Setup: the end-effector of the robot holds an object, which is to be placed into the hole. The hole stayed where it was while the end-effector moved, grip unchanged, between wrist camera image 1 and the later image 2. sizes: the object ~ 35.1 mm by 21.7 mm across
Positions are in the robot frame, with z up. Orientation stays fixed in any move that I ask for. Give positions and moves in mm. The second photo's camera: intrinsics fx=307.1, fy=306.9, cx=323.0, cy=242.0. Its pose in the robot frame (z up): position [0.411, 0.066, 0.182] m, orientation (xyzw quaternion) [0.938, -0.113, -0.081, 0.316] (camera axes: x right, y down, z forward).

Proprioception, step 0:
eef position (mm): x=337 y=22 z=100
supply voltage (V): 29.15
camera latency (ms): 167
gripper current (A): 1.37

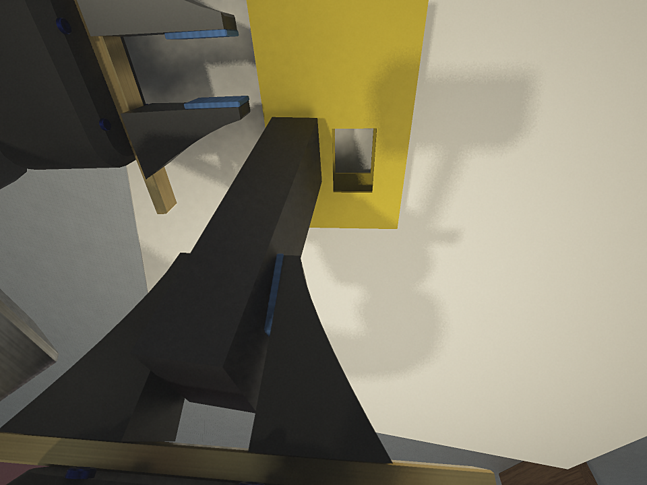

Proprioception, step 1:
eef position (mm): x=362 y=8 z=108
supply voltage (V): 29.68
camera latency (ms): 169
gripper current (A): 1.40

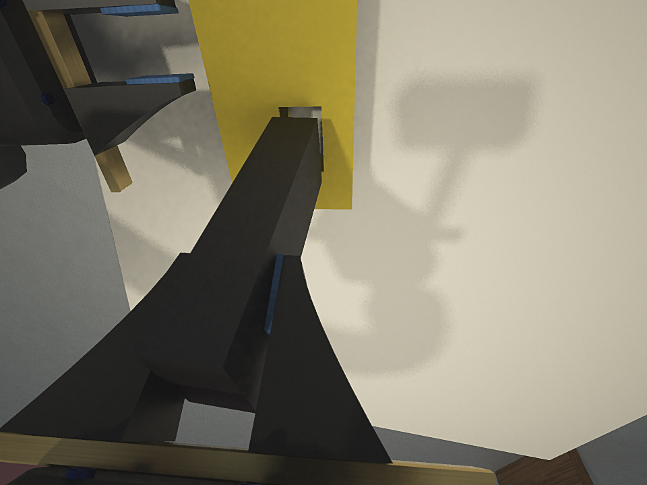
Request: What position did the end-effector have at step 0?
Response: x=337 y=22 z=100
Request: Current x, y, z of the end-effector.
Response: x=362 y=8 z=108
